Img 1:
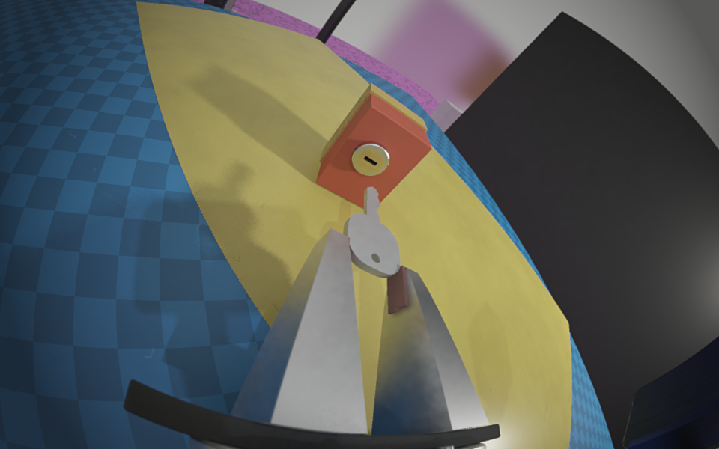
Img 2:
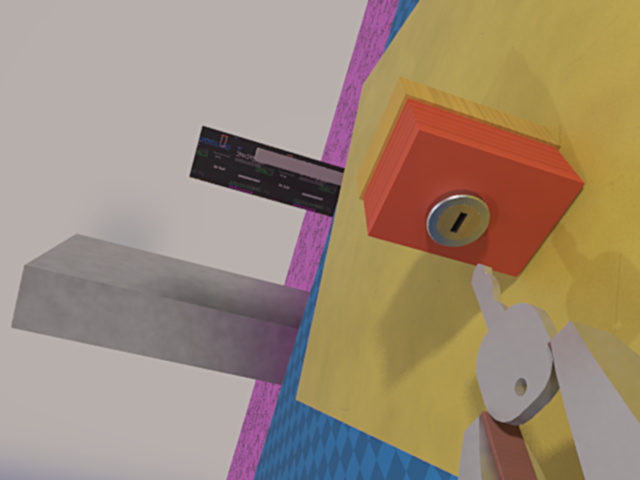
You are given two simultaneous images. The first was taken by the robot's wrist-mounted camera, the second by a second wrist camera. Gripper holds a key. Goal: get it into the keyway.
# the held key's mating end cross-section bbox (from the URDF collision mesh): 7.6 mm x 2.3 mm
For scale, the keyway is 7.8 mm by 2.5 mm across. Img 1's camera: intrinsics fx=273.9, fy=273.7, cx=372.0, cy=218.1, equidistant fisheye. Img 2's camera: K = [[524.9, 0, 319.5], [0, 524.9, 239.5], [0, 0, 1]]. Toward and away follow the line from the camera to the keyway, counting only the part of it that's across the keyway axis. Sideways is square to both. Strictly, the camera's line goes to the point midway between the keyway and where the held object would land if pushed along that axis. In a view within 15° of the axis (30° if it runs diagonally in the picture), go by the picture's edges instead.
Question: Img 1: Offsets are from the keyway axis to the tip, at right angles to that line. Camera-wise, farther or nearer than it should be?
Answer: Farther

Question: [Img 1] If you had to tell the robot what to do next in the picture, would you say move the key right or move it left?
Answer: I'd say move it left.

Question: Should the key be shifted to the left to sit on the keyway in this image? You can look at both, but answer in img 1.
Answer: Yes
